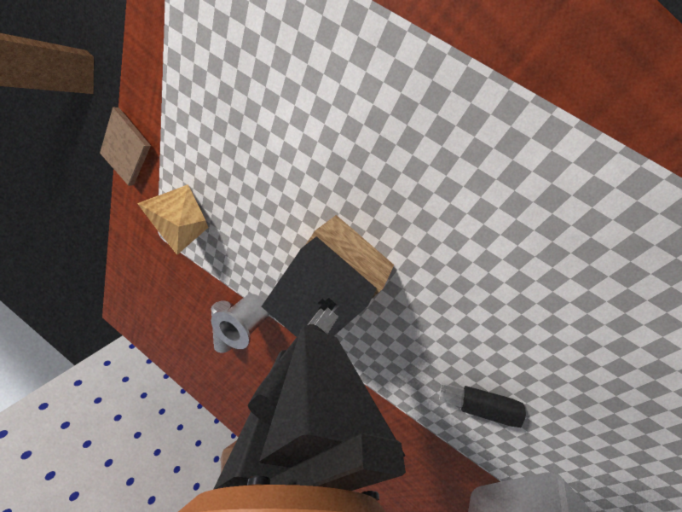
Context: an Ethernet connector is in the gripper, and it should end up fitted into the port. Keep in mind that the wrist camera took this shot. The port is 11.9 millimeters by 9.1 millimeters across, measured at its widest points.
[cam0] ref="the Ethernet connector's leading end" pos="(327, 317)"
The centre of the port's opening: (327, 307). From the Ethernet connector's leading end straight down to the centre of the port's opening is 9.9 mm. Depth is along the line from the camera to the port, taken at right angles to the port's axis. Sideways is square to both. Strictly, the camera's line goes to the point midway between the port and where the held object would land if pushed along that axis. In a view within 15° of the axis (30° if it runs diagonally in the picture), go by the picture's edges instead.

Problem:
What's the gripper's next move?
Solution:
Shift the Ethernet connector 2.7 mm left and 4.0 mm away from the camera. Then slide it straight in.
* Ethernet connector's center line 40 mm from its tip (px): (281, 385)
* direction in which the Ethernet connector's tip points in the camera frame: [0.37, -0.44, 0.82]
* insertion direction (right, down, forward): [0.37, -0.43, 0.82]
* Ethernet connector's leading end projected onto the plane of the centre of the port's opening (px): (335, 306)
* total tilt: 0.2 degrees
